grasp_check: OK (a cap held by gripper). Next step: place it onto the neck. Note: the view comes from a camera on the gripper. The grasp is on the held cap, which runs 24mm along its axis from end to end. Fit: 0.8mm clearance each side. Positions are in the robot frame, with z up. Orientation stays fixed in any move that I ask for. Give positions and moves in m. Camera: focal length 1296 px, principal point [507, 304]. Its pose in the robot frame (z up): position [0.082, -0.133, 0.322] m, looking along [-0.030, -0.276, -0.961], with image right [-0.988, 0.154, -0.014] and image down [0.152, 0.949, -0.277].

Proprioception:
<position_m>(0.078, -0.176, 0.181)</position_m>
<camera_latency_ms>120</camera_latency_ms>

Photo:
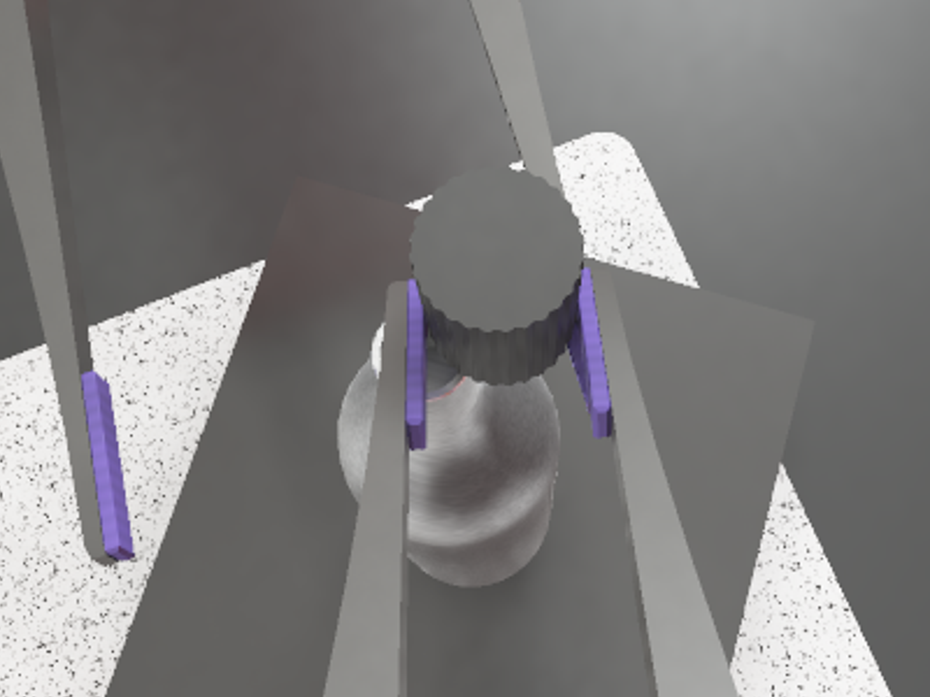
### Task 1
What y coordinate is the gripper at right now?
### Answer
-0.176

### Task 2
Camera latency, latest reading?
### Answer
120 ms

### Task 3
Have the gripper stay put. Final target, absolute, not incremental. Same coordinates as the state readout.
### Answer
(0.078, -0.176, 0.181)

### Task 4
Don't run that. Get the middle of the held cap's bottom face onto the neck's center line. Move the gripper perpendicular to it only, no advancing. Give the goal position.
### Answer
(0.088, -0.174, 0.181)
